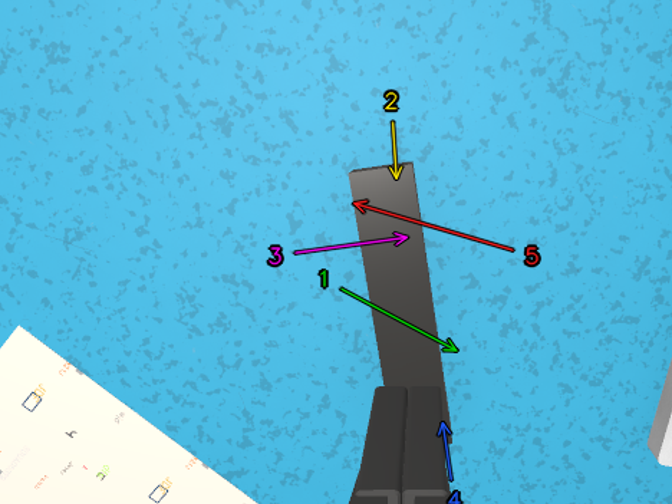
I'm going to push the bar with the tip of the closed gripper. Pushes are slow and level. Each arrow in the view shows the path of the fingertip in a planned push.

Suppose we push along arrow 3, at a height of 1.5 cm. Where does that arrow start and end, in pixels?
From (295, 252) to (406, 237)

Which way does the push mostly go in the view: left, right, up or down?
right

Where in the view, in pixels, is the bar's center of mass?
(403, 308)

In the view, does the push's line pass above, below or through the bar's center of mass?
Above it

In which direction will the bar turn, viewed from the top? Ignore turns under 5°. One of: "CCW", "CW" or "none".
CW
